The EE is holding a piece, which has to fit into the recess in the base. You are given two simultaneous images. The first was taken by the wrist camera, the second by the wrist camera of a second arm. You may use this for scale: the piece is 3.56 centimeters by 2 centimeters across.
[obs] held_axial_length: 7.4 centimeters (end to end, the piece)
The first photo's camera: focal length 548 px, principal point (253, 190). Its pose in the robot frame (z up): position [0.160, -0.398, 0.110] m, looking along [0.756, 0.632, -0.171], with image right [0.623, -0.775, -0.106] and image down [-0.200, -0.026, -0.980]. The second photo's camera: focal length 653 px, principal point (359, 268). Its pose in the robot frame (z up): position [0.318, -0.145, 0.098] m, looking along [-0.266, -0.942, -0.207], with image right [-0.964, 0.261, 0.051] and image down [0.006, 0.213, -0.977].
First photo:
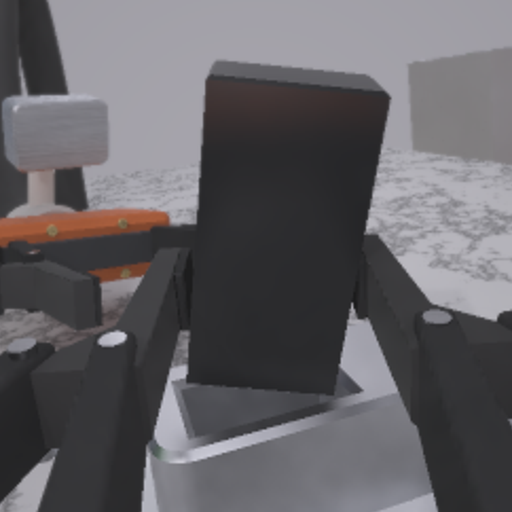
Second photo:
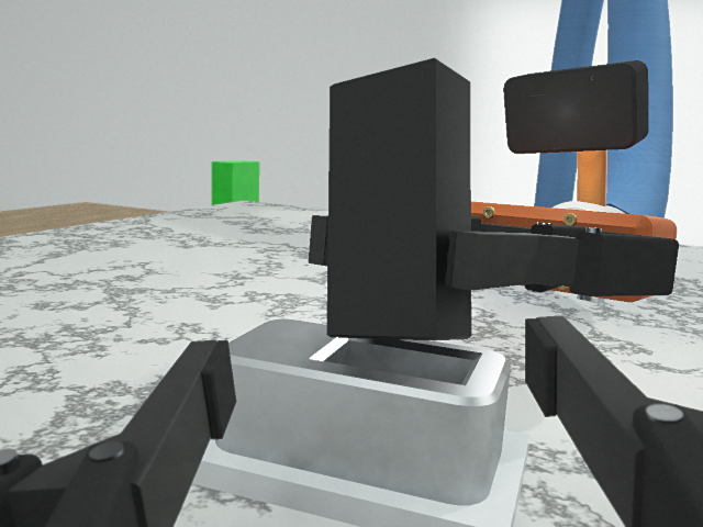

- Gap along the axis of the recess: 5.4 mm
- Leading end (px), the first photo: (259, 364)
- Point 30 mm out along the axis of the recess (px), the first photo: (249, 274)
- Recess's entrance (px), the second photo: (398, 355)
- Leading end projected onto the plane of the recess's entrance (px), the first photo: (262, 383)
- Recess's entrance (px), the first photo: (262, 386)
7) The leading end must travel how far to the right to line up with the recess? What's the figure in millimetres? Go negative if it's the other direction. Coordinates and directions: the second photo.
0.5
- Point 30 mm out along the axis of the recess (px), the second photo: (405, 252)
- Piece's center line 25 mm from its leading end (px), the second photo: (398, 250)
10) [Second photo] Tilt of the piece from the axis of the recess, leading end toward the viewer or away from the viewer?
Toward
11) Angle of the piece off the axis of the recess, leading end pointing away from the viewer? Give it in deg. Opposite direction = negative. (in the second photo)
-16
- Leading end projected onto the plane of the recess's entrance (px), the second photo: (397, 356)
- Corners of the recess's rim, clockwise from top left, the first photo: (179, 383), (315, 349), (352, 389), (195, 432)
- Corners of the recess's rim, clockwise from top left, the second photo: (318, 357), (348, 334), (475, 354), (459, 381)
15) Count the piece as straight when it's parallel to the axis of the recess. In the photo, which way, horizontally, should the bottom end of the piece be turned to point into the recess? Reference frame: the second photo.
Left
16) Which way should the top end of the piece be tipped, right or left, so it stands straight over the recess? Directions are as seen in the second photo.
It should be tipped right.
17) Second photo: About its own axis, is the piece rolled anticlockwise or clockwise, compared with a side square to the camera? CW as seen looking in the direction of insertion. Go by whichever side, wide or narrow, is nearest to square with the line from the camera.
Clockwise
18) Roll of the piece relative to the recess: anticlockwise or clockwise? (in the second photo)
Clockwise
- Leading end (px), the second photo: (398, 338)
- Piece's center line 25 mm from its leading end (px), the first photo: (270, 280)
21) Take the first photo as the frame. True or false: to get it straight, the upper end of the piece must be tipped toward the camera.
False
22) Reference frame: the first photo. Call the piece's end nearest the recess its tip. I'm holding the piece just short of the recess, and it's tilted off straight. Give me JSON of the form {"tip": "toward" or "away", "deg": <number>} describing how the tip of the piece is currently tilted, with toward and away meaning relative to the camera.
{"tip": "away", "deg": 13}
